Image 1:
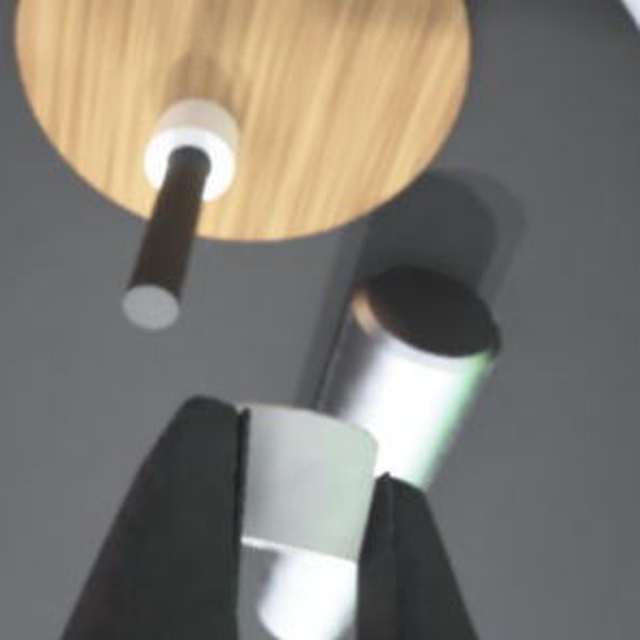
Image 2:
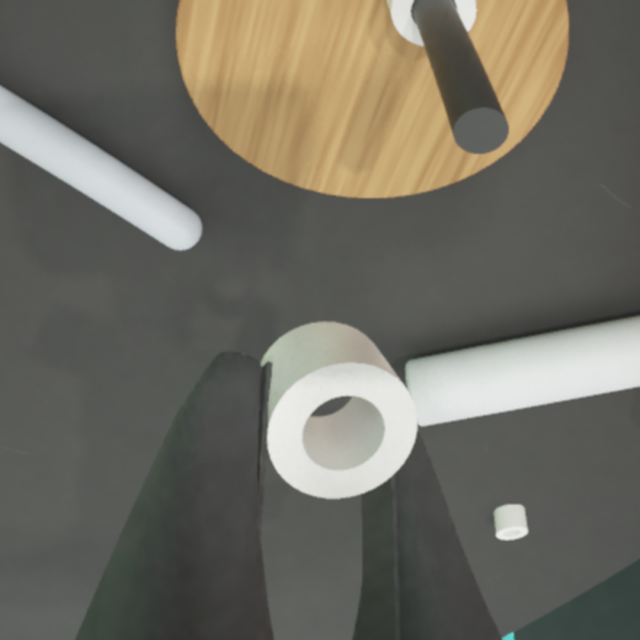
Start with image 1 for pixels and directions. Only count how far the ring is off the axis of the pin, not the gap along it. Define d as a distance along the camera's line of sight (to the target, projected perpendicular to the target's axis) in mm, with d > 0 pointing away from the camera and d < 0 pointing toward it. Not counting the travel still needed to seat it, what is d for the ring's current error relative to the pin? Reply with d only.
-16

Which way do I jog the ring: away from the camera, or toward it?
away

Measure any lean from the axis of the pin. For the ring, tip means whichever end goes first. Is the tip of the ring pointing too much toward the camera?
Yes

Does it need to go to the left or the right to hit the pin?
left

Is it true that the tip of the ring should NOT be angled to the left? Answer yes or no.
no

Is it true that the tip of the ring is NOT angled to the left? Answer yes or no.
yes

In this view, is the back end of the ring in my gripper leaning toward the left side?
Yes
